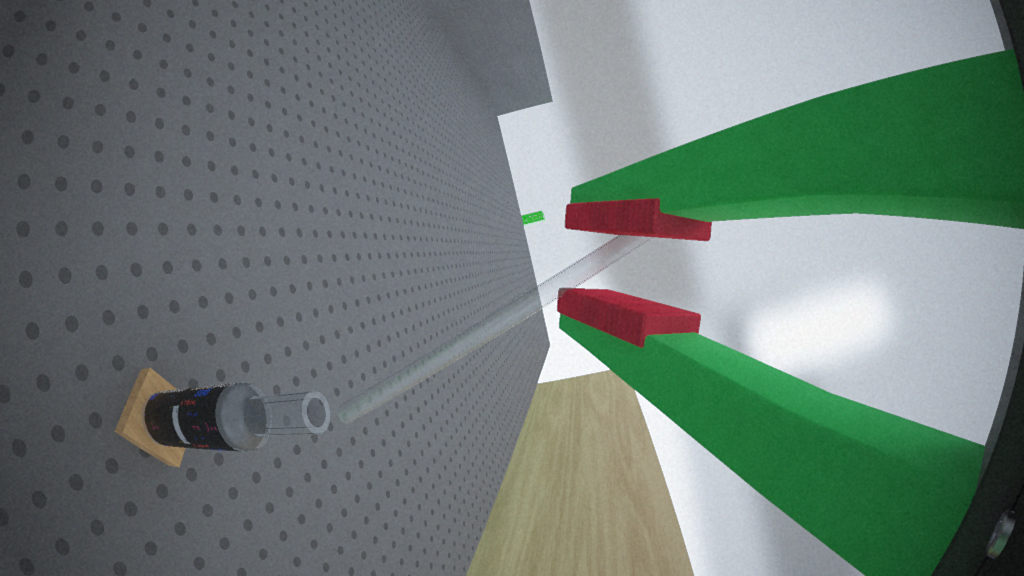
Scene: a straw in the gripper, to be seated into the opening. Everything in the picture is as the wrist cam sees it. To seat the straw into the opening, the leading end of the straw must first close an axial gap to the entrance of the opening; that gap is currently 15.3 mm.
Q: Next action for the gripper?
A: Tilt the straw's back end 21° down in the image and 4° closer to the camera, pivoting on its tip. Move the straw 1 mm up in the image and 5 mm farther from the camera. Then slide it straight in.
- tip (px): [343, 414]
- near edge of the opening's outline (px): [307, 413]
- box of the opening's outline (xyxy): [306, 398, 325, 427]
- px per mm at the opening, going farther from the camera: 1.9
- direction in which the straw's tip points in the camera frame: [-0.85, 0.52, 0.01]
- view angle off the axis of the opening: 49°
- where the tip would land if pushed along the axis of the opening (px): [307, 417]
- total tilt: 22°
